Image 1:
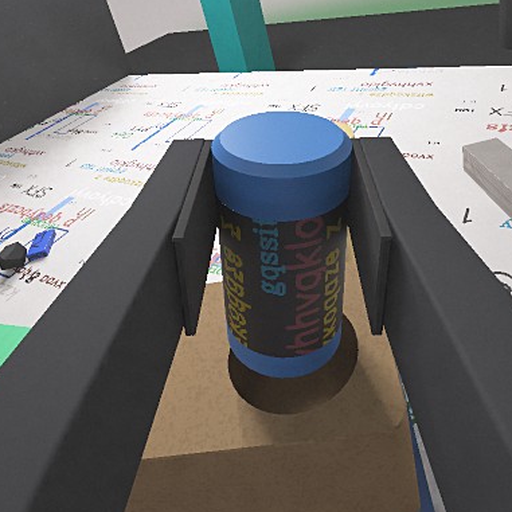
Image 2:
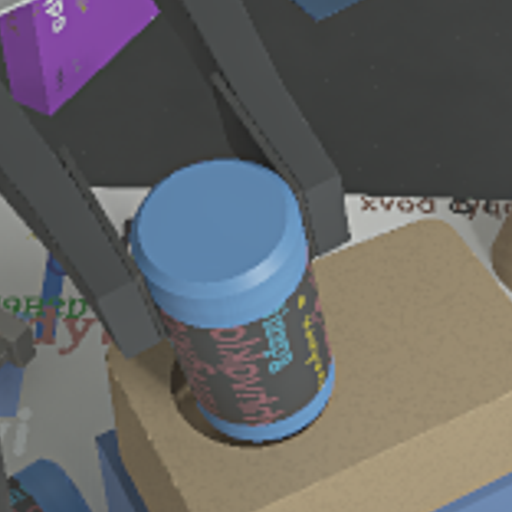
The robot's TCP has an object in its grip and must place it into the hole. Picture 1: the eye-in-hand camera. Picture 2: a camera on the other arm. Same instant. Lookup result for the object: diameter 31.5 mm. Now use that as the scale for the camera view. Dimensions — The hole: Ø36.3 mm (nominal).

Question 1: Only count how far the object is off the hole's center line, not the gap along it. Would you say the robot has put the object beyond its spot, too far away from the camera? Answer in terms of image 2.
No

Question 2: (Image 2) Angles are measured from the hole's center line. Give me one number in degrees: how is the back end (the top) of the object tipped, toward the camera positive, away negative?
+6°

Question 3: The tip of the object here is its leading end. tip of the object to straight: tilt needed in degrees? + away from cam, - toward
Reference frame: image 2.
-6°

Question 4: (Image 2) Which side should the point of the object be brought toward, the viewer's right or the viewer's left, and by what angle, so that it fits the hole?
The viewer's left, 9°

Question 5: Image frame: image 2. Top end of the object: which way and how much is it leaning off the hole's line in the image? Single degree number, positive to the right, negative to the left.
-9°

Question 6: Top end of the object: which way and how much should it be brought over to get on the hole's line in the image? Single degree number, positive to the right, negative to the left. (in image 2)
9°

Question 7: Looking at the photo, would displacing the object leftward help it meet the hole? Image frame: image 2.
Yes

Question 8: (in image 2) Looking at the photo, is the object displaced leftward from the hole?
No

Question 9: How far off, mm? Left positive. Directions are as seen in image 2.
-3.1 mm
